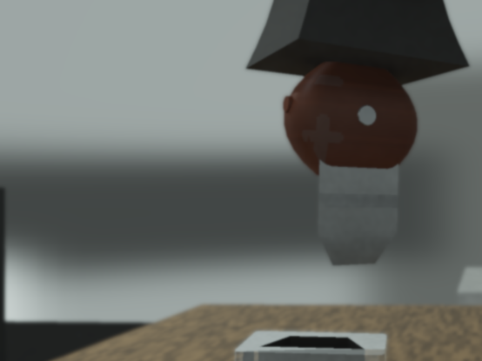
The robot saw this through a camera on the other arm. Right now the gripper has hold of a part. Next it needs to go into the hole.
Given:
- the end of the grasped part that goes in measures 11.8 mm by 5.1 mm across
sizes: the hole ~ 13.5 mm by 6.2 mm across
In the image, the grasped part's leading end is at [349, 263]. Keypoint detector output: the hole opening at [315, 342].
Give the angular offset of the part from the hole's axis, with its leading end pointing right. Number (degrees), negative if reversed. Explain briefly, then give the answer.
Leading end at [349, 263]
30 mm back along its center line: [354, 44]
If it were straight, that would be at [354, 45]
The difference has a component of 0.1 px left
At about 7.29 px/mm, that's 0.1 / 7.29 = 0.0 mm
Its tail end leans asin(0.0 / 30) = 0° that way
So: 0

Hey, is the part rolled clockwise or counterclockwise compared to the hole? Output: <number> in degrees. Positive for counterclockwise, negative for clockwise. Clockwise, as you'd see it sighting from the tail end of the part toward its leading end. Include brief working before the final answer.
Across its leading end, its midline runs from [329, 264] to [369, 262]
Matched to the hole, that would run from [327, 263] to [372, 264]
So it's rolled about 32° counterclockwise
So: 32

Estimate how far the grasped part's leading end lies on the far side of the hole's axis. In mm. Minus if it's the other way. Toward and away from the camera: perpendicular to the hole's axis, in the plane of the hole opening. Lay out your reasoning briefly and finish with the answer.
Leading end at [349, 263], hole at [315, 342]
Gap along the axis ≈ 10.1 mm
Pushed straight in, it lands at [347, 338]
Its miss has a component of 3.5 px away from the camera
Scale that way ≈ 1.83 px/mm
Offset = 3.5 / 1.83 = 1.9 mm
So: 1.9
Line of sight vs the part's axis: 83°
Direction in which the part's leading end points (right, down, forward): [-0.02, 1.00, -0.02]
